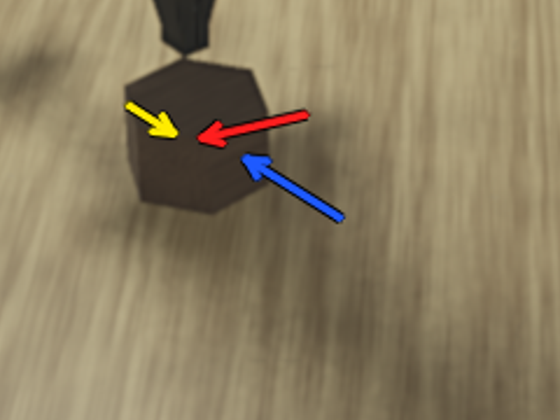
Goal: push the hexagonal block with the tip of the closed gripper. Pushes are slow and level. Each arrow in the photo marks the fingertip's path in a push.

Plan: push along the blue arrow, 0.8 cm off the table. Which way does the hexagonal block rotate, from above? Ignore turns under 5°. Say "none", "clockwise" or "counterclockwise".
counterclockwise
